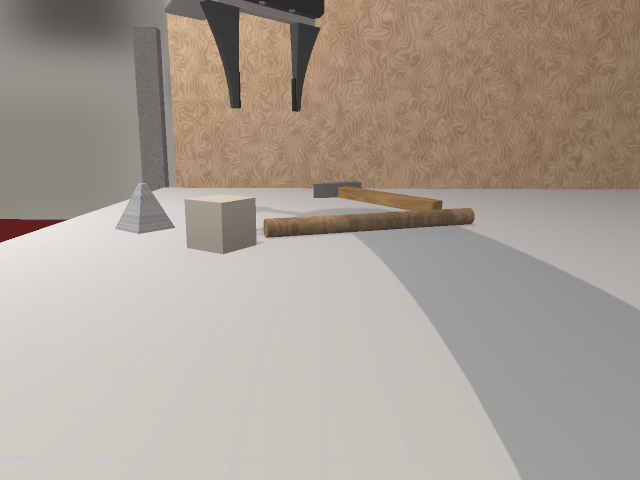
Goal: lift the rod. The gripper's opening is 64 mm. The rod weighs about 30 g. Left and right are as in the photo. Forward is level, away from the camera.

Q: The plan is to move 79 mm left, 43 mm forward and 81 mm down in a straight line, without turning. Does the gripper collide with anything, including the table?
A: No
